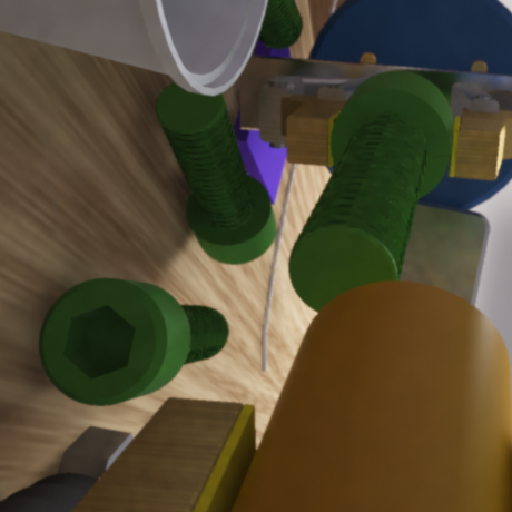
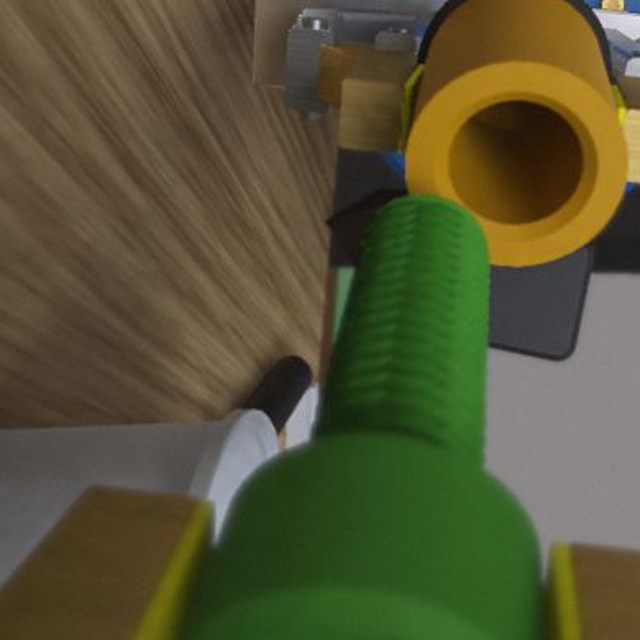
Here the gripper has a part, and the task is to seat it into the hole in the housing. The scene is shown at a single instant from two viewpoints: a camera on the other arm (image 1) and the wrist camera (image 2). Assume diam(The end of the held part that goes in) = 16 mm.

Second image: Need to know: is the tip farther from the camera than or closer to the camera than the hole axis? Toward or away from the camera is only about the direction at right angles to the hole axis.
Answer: farther
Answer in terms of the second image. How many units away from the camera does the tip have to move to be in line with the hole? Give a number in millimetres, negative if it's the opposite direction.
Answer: -7.4
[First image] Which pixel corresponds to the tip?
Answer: (341, 277)
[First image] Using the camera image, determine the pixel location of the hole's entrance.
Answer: (404, 370)
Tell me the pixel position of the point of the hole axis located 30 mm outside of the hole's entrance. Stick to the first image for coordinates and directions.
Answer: (424, 257)
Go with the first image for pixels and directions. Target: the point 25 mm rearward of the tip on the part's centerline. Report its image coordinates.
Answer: (370, 201)
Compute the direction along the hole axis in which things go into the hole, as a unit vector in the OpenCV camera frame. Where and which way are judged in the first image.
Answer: [-0.10, 0.49, -0.87]
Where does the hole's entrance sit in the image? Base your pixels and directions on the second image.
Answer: (515, 169)
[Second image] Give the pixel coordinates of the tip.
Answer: (425, 250)
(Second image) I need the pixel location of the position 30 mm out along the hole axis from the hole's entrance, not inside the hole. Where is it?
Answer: (518, 292)
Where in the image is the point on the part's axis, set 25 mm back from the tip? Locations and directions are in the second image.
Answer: (407, 369)
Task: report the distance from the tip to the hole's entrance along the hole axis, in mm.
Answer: 8.9
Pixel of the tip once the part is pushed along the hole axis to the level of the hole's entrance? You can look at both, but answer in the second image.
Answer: (430, 217)
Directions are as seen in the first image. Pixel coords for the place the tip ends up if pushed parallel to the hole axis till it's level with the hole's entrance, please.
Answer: (328, 313)
